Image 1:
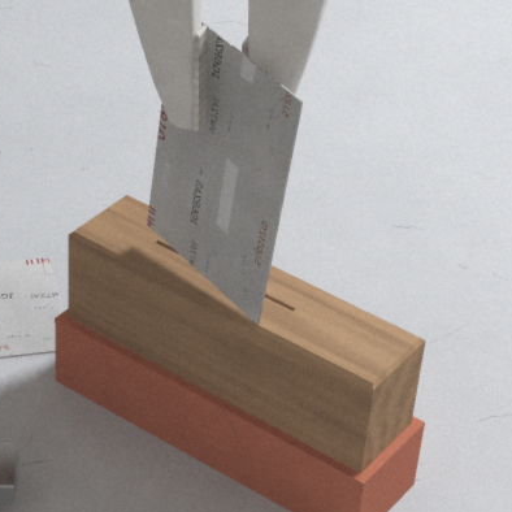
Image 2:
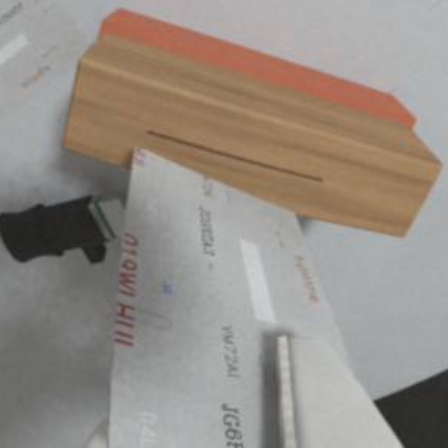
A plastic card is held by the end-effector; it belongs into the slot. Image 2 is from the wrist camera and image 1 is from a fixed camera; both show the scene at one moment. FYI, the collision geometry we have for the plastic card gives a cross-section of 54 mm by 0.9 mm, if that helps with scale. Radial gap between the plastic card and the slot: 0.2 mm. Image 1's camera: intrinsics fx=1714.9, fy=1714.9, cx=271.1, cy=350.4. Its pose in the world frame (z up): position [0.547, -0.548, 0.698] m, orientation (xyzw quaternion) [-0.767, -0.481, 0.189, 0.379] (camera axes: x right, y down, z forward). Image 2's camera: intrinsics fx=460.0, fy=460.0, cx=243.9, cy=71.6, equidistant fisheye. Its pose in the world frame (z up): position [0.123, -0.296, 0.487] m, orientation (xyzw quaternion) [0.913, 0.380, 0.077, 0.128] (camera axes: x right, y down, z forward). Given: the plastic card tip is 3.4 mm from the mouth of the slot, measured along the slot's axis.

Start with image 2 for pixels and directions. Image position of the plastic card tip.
(219, 183)
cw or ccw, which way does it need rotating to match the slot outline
ccw
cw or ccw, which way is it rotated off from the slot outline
cw
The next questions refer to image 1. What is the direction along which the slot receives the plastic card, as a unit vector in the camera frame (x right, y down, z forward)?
[-0.07, 0.76, 0.64]
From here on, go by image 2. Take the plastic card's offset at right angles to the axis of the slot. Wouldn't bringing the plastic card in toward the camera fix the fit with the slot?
Yes
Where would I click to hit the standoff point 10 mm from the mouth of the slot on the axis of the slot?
(238, 175)
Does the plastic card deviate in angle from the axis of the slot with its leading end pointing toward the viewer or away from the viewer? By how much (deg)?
Toward, 4.4°
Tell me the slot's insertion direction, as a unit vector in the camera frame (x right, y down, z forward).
[-0.04, -0.29, 0.96]
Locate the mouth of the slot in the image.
(237, 158)
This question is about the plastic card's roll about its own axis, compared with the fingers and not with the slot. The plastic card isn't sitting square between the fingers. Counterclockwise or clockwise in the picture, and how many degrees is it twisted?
Clockwise, 31.1°
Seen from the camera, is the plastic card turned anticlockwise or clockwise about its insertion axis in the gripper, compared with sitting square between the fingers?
Clockwise
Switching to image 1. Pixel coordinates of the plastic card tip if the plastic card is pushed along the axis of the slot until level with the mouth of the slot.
(201, 282)
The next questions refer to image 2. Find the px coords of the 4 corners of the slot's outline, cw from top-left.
(151, 131), (319, 178), (318, 182), (150, 135)
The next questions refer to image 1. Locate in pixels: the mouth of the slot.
(223, 274)
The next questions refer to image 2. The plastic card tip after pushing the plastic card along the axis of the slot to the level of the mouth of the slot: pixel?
(219, 177)
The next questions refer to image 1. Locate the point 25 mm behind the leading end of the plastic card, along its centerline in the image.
(211, 213)
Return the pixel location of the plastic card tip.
(201, 273)
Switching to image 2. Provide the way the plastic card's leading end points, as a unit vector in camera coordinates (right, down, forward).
[-0.14, -0.36, 0.92]
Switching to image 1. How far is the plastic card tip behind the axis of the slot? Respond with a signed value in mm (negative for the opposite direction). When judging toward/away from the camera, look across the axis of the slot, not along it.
-4.6
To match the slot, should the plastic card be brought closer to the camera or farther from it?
Farther
